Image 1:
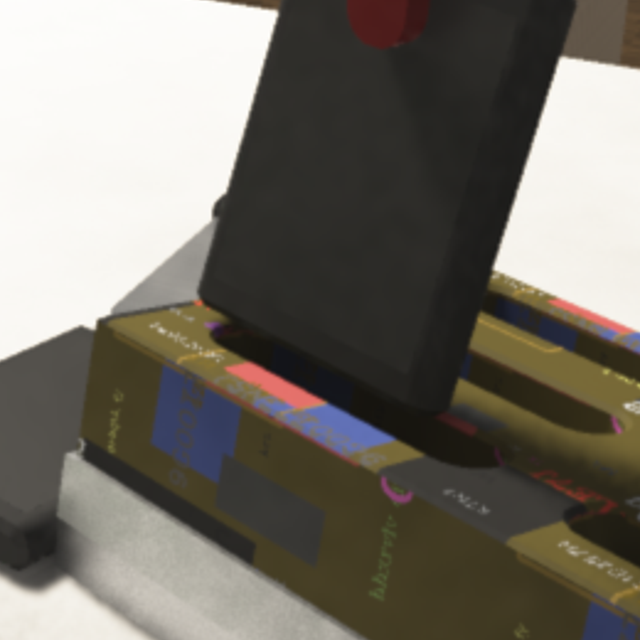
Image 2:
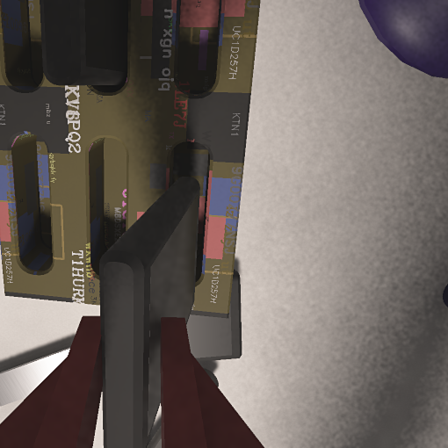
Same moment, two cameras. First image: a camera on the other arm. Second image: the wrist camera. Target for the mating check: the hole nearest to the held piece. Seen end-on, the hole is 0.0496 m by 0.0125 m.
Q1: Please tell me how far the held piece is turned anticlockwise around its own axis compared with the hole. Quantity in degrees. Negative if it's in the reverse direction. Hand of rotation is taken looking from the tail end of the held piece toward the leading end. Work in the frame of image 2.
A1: 1
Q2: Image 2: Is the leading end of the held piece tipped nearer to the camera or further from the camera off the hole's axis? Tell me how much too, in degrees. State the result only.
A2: 0°
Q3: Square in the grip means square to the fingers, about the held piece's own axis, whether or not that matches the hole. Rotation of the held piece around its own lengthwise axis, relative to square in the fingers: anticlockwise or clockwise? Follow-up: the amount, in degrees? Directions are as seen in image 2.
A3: 0°
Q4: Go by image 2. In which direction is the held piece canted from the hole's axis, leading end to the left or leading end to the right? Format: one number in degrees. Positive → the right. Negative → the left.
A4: 9
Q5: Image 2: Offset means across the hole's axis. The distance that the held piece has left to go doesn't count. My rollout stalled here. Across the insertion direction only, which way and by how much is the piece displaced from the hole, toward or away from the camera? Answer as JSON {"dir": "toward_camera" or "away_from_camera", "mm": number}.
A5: {"dir": "away_from_camera", "mm": 8}
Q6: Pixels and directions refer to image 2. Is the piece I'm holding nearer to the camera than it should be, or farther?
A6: It's farther than it should be.
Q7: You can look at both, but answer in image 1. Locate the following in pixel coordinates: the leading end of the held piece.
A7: [314, 356]
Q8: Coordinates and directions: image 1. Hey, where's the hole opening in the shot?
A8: [354, 390]
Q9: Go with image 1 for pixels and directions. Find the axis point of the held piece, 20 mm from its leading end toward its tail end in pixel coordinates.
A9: [354, 223]
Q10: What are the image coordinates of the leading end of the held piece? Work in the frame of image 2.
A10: [185, 243]
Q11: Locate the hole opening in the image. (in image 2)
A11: [186, 218]
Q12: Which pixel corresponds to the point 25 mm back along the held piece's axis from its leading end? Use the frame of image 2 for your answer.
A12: [166, 279]
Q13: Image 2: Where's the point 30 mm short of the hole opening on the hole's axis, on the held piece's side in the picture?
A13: [182, 260]
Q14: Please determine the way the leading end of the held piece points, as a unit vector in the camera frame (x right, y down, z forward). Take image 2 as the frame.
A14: [0.29, -0.25, 0.93]
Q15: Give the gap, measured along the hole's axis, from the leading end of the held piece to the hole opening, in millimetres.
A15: 2
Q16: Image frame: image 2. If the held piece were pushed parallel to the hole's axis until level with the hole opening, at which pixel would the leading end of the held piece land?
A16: [185, 240]
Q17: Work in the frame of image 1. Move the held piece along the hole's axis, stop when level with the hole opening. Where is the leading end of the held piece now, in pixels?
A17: [311, 369]
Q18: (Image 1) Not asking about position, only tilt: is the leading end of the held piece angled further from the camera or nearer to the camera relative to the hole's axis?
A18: Nearer
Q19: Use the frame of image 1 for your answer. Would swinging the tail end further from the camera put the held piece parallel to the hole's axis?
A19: No
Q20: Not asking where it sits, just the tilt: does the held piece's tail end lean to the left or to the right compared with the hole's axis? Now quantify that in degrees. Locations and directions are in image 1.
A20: 6° right
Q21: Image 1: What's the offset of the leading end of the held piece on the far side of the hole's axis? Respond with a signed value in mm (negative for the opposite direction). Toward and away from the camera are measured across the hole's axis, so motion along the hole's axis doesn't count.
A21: 5
